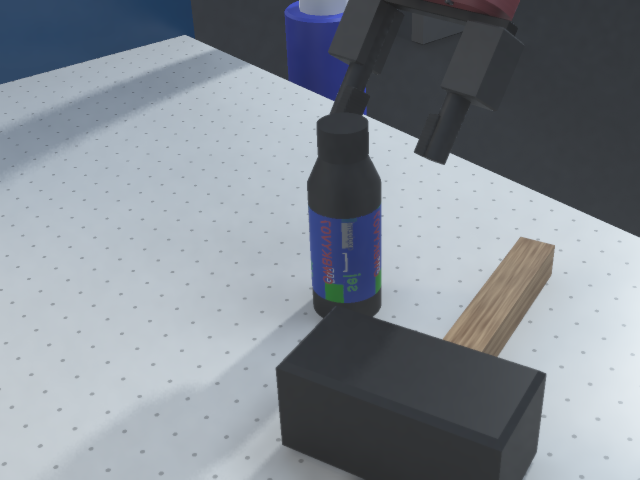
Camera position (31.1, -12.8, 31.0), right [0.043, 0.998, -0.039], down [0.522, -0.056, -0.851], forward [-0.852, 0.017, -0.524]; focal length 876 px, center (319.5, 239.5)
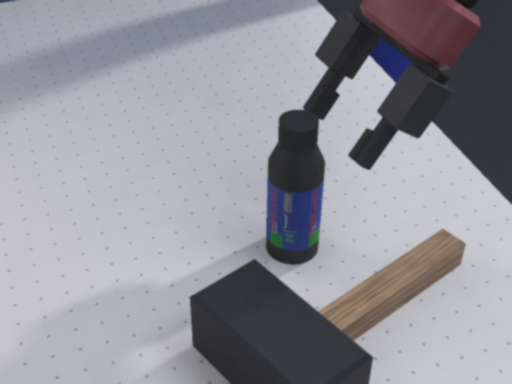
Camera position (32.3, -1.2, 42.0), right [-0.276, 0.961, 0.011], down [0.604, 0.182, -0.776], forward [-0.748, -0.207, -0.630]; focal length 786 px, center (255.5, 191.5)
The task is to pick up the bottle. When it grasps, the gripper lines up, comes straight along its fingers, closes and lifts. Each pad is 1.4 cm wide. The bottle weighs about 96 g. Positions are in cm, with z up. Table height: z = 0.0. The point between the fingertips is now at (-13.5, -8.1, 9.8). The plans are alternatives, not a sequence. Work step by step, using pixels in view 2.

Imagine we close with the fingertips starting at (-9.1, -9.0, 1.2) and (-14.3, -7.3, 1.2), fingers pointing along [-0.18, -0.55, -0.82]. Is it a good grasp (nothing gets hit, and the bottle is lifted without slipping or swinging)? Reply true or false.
Open fingertips: (303, 263) and (339, 222)
Their height above the table: 1.2 cm
Way in: clear.
The fingers overlap it by 0.6 cm from their tips.
They only catch its edge, so the first finger pushes it aside.
Answer: false

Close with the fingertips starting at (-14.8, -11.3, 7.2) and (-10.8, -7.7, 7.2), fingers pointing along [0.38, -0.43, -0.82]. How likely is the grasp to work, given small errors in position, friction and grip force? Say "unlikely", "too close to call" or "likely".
Open fingertips: (293, 149) and (330, 190)
Their height above the table: 7.2 cm
Way in: clear.
The fingers overlap it by 1.8 cm from their tips.
Width at the pads: 3.8 cm
Once gripped, the pads press on it about 15° from head-on.
Weight: about 96 g
Center of mass: (294, 194)
The pads can hold that.
Answer: likely

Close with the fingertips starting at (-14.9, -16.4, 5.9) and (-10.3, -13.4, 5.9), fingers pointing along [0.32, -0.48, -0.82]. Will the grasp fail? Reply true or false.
Open fingertips: (230, 150) and (251, 193)
Their height above the table: 5.9 cm
Way in: a finger hits the bottle at (317, 118).
Answer: true

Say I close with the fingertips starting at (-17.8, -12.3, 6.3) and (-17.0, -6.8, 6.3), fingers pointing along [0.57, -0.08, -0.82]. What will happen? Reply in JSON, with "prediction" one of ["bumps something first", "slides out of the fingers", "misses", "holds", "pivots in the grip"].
Open fingertips: (290, 134) and (357, 152)
Their height above the table: 6.3 cm
Way in: clear.
Between the pads: nothing. They close 3.9 cm to the side of it.
Answer: {"prediction": "misses"}

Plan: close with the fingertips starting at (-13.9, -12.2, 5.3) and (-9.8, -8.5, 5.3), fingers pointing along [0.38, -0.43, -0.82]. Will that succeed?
Open fingertips: (279, 174) and (314, 217)
Their height above the table: 5.3 cm
Way in: clear.
The fingers overlap it by 4.0 cm from their tips.
Width at the pads: 4.1 cm
Once gripped, the pads press on it head-on.
Weight: about 96 g
Center of mass: (294, 194)
The pads can hold that.
Answer: Yes

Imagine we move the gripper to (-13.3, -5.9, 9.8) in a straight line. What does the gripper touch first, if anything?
Path of the gripper's tip: (334, 137) to (365, 144)
Height above the table: 9.8 cm to 9.8 cm
Nothing is in the way.
Answer: Nothing

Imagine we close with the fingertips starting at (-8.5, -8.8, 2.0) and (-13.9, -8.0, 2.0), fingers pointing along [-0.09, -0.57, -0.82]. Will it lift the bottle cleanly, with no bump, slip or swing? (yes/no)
Open fingertips: (303, 261) and (329, 217)
Their height above the table: 2.0 cm
Way in: clear.
The fingers overlap it by 0.9 cm from their tips.
They only catch its edge, so the first finger pushes it aside.
Answer: no

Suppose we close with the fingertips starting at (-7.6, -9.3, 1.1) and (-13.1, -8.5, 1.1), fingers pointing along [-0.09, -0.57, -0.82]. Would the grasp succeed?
Open fingertips: (293, 277) and (320, 231)
Their height above the table: 1.1 cm
Way in: a finger hits the bottle at (317, 220).
Answer: No
